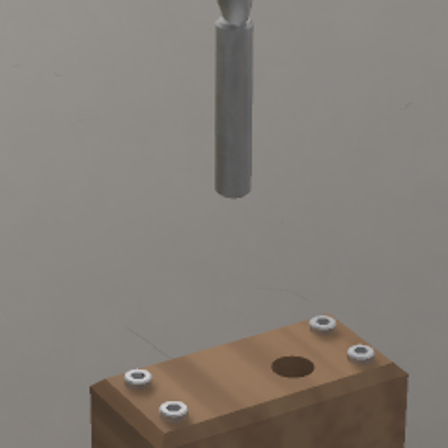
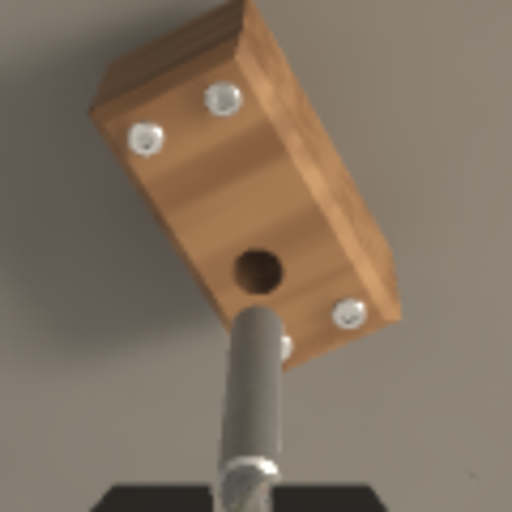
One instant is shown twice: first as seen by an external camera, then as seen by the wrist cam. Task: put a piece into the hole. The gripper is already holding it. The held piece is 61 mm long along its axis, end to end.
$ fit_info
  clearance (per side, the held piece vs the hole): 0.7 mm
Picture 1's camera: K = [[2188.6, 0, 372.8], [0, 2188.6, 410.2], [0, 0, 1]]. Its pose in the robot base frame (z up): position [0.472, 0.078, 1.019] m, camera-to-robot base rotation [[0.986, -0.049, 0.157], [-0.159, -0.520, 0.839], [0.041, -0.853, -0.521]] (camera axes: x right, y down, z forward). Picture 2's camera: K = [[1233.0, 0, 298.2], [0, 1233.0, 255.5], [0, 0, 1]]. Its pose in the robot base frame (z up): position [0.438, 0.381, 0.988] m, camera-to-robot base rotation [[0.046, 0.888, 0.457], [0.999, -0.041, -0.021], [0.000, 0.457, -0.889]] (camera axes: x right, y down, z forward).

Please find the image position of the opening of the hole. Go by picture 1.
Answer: [292, 366]

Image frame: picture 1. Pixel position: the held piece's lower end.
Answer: [233, 192]

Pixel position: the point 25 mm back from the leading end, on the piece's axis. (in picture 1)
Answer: [234, 34]

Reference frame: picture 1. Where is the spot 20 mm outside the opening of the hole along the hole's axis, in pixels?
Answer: [295, 253]

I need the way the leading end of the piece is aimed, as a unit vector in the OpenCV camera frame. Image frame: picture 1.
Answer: [-0.04, 0.85, 0.52]

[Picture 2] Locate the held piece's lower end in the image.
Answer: [257, 325]

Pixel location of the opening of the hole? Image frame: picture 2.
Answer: [257, 272]

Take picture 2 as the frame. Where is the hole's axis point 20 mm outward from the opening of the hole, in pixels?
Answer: [252, 352]

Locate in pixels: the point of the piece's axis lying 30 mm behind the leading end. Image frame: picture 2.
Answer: [246, 506]

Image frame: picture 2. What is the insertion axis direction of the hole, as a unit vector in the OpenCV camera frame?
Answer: [0.00, -0.46, 0.89]

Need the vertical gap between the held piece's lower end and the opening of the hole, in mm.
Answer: 30 mm

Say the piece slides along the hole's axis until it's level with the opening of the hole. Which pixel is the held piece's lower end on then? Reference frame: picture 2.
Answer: [264, 206]

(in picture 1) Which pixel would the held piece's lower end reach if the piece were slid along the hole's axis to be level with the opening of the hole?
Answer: [231, 365]

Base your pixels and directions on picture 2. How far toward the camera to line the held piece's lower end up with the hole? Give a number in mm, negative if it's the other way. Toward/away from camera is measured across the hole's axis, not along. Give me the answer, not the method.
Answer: -10
